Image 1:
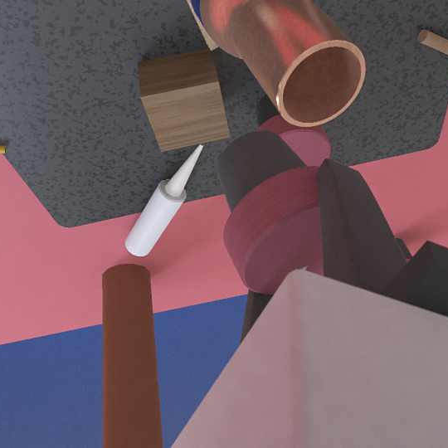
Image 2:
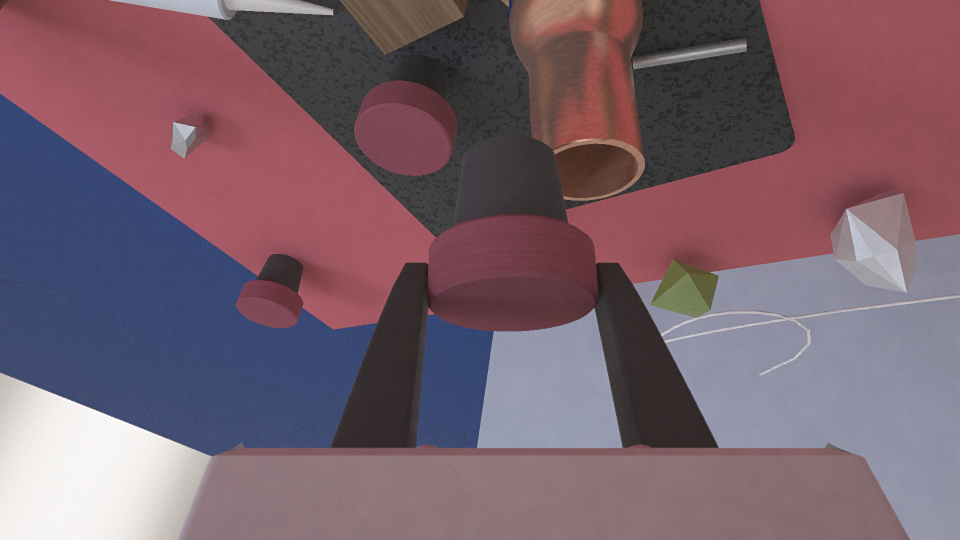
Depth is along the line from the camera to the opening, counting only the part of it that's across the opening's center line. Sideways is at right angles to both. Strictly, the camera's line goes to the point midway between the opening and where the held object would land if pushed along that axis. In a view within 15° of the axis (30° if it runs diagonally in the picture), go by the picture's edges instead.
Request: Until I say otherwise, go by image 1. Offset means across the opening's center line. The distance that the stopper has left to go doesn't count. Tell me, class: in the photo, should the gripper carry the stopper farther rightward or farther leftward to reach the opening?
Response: It should carry it farther rightward.

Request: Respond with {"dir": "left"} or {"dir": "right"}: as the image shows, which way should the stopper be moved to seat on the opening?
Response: {"dir": "right"}
